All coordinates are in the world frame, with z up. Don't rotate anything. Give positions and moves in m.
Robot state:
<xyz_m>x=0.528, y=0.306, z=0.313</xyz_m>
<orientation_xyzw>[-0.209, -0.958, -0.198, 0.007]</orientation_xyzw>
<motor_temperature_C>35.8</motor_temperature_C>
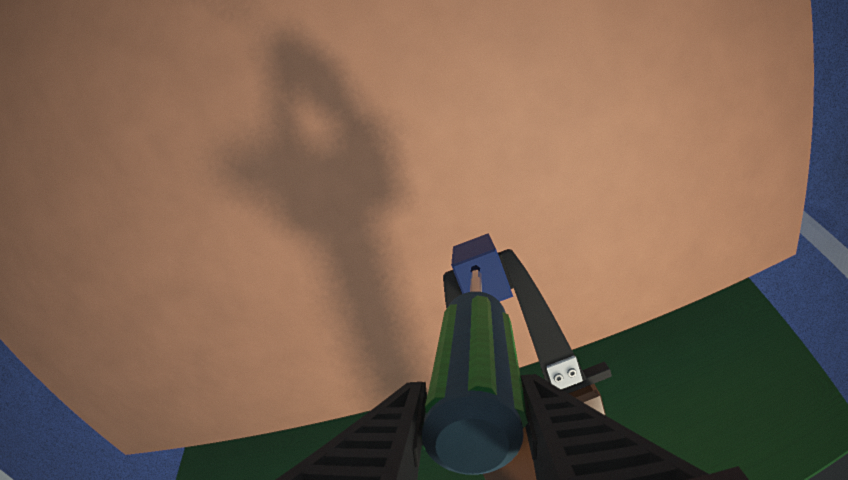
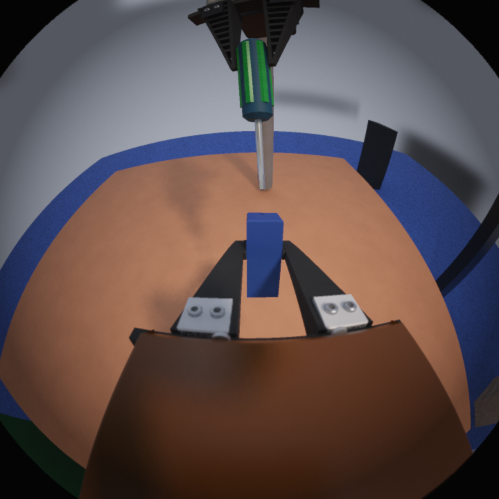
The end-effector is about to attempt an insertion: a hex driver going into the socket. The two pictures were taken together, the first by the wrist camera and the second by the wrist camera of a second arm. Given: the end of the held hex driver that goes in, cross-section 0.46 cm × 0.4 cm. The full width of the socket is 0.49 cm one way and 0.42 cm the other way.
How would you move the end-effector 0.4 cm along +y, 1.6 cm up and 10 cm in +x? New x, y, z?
x=0.628, y=0.310, z=0.329
